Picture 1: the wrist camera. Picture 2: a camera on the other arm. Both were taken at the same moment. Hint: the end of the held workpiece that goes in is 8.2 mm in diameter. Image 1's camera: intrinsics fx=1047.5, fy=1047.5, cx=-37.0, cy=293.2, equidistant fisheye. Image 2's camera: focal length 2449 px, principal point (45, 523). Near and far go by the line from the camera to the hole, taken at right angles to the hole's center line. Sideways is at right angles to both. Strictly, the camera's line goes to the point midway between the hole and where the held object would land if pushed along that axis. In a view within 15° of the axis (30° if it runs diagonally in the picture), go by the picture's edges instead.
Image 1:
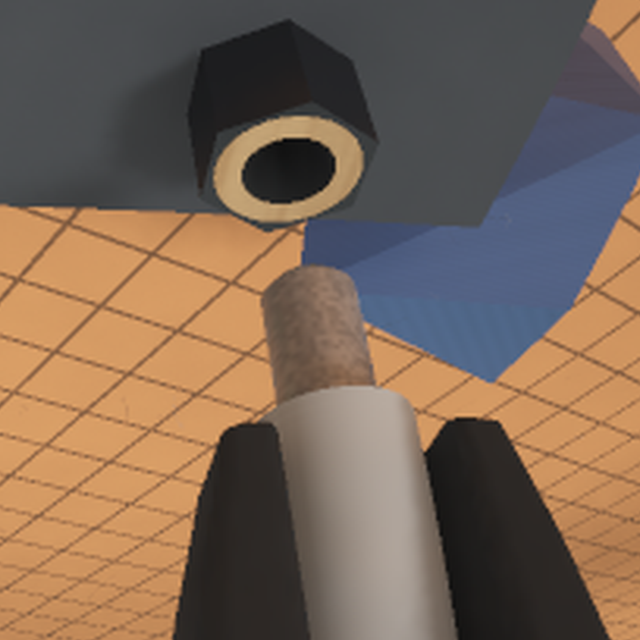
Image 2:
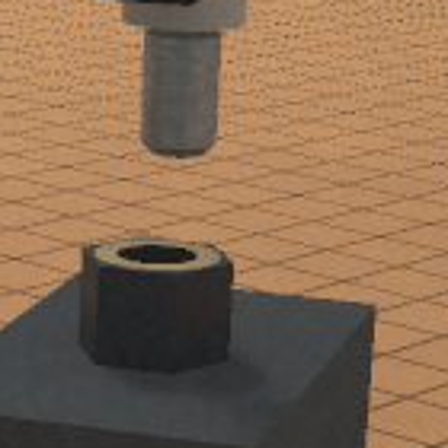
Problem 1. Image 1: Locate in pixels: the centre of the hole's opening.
(288, 171)
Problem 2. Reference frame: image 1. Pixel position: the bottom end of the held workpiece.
(305, 285)
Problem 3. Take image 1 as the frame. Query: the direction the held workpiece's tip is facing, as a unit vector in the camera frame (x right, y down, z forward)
[0.03, -0.80, 0.60]
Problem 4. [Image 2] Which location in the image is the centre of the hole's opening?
(157, 254)
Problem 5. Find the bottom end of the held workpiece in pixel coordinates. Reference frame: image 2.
(177, 152)
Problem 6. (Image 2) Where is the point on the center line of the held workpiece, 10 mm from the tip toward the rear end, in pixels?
(181, 59)
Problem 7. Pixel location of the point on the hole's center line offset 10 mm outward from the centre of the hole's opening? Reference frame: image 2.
(161, 164)
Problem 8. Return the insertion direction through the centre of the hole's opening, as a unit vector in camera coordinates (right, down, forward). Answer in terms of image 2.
[-0.03, 0.94, 0.35]
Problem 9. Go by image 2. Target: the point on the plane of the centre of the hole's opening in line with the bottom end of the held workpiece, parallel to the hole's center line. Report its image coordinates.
(172, 256)
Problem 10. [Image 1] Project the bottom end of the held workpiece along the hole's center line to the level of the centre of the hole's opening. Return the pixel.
(284, 184)
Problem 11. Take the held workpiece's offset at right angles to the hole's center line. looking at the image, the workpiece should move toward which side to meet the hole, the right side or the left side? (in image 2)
the left side
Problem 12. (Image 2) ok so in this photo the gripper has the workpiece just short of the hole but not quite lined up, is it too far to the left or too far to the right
too far to the right
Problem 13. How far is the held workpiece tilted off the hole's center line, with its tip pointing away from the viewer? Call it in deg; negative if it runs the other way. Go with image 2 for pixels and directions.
0
